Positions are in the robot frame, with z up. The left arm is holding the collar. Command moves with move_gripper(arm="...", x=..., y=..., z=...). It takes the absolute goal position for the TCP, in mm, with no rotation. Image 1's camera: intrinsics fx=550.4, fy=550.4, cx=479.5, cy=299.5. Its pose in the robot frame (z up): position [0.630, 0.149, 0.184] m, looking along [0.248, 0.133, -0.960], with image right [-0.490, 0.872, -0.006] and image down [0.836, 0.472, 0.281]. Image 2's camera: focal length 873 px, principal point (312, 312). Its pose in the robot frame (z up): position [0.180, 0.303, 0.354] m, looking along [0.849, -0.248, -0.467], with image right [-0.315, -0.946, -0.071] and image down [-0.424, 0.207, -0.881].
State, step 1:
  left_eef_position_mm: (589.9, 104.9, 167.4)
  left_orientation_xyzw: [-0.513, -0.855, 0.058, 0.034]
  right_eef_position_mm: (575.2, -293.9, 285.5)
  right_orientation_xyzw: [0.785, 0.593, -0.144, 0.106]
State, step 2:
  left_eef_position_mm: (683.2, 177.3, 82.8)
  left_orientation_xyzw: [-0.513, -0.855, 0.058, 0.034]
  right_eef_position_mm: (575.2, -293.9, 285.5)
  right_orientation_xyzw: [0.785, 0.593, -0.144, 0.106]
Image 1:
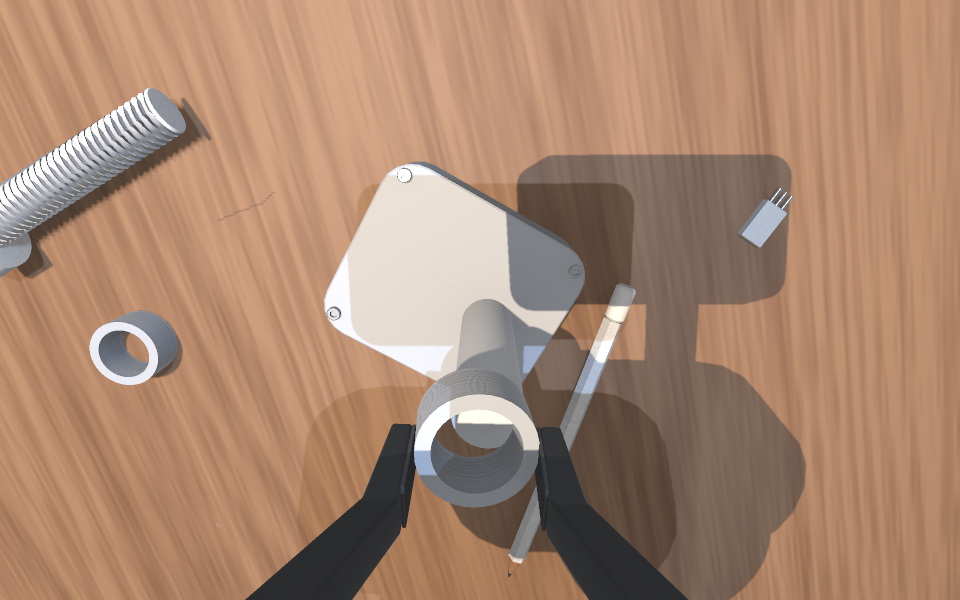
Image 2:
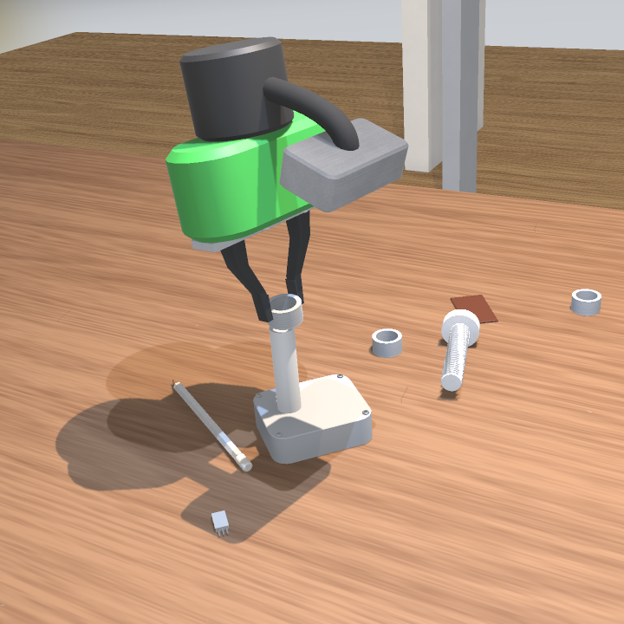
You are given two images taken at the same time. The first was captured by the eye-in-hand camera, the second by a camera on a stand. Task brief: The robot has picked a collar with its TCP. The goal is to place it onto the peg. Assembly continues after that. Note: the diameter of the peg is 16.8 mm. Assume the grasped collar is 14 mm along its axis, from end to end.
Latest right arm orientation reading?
[0.785, 0.593, -0.144, 0.106]

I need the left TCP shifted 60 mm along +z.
move_gripper(arm="left", x=683.2, y=177.3, z=142.8)
